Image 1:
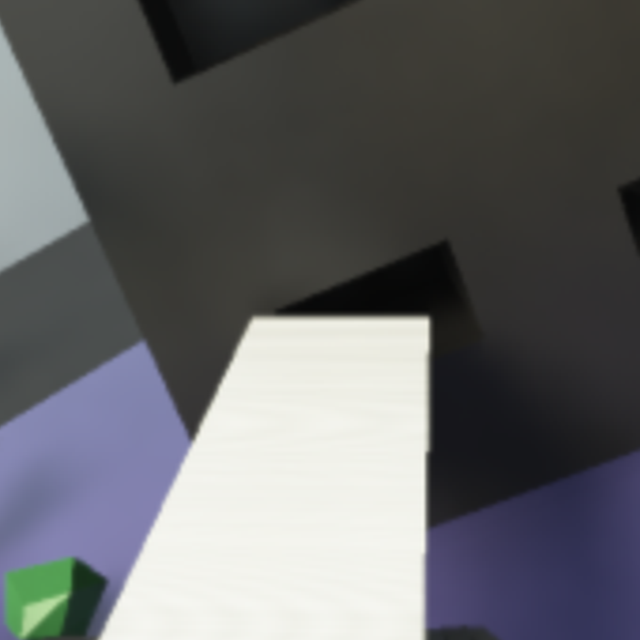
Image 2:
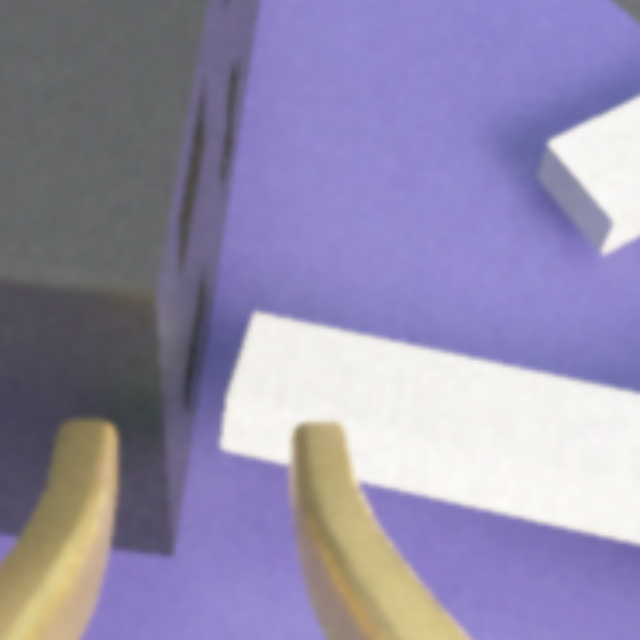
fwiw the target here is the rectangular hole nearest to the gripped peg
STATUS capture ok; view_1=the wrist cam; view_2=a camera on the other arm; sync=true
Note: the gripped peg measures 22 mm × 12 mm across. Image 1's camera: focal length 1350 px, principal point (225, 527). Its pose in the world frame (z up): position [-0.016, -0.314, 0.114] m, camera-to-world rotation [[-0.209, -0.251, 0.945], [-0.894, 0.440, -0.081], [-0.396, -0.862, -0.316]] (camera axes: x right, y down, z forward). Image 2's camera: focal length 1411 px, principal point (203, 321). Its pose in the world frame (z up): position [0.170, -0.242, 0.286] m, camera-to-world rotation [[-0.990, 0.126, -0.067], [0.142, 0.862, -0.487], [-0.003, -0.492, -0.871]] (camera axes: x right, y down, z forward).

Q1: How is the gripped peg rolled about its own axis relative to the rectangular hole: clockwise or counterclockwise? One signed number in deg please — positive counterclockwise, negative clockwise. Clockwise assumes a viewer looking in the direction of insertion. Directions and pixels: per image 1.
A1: -21

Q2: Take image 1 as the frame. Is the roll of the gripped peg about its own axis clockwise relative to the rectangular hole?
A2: Yes

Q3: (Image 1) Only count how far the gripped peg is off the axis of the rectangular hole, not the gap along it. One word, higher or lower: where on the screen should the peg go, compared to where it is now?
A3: higher

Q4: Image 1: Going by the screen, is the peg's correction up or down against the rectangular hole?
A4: The correction is up on the screen.

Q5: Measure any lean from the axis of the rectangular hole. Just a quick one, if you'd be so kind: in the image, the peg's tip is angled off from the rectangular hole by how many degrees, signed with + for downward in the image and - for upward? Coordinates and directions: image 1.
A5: -2°

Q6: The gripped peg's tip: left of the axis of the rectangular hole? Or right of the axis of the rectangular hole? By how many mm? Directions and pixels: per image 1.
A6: Left, 5 mm

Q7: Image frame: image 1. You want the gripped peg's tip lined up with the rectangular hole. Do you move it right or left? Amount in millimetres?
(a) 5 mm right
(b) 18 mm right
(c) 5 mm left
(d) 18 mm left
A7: a

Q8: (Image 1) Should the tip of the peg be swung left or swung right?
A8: It should be swung left.

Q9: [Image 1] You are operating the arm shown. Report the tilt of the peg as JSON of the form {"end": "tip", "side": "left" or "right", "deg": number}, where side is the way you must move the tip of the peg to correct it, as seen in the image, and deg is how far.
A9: {"end": "tip", "side": "left", "deg": 5}
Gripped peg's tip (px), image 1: (340, 363)
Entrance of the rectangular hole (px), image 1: (379, 324)
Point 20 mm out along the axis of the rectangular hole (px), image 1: (389, 362)
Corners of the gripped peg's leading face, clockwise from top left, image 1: (252, 317), (428, 317), (426, 409), (255, 408)
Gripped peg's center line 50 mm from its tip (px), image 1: (305, 518)
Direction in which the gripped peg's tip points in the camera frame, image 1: [0.14, -0.40, 0.91]
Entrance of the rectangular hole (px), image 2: (194, 339)
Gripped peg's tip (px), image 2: (238, 379)
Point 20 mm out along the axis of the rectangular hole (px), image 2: (310, 353)
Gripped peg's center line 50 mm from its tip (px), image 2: (531, 443)
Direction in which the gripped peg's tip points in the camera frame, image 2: [-0.97, -0.21, 0.12]
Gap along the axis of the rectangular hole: 8 mm
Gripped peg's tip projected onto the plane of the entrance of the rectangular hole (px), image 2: (189, 373)
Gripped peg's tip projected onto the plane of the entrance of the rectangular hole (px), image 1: (338, 348)

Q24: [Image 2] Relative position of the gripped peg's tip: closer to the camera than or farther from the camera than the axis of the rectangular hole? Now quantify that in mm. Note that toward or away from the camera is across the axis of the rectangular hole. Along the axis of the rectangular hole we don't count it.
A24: Closer, 2 mm
